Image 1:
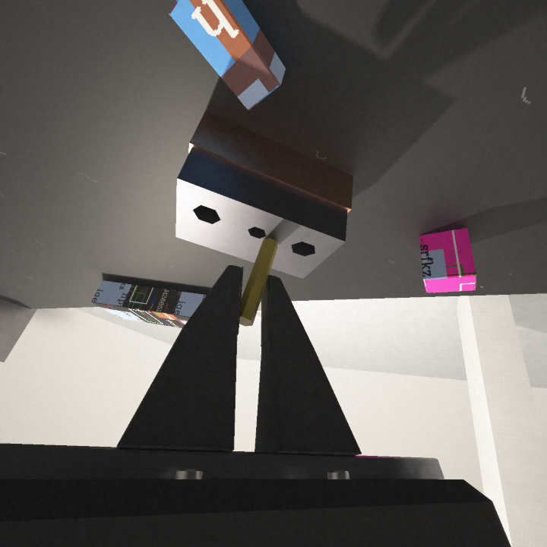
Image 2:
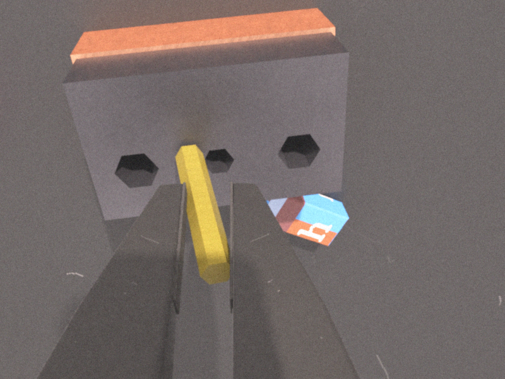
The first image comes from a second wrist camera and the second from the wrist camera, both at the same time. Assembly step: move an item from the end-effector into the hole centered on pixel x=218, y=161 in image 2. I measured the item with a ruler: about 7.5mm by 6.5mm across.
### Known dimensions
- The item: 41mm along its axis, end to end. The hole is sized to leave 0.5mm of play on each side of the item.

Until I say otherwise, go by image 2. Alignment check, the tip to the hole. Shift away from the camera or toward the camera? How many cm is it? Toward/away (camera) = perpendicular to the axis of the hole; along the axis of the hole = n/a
away, 0.30 cm

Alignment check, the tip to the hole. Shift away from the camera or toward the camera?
away

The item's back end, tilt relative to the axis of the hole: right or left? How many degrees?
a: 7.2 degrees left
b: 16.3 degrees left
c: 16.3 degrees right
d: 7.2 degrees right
d

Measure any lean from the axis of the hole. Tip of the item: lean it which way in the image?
Right

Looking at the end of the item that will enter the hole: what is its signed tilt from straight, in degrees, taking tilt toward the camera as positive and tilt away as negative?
7.8°

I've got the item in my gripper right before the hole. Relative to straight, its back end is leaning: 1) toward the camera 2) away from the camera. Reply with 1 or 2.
2

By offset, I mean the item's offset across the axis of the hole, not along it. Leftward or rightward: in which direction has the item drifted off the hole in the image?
Leftward

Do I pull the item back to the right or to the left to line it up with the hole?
right

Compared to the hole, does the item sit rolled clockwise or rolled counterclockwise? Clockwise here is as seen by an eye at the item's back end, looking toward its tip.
clockwise
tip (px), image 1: [270, 243]
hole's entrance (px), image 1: [257, 232]
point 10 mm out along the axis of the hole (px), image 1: [252, 251]
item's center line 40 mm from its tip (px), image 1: [244, 319]
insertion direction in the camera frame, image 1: [0.18, -0.87, 0.46]
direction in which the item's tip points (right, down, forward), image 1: [0.24, -0.77, 0.60]
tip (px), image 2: [189, 155]
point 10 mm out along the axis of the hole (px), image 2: [220, 181]
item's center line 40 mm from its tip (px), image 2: [217, 270]
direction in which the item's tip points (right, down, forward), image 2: [-0.23, -0.66, 0.72]
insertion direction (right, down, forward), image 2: [-0.11, -0.56, 0.82]
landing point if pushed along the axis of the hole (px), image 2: [189, 153]
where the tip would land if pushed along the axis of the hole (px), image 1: [270, 242]
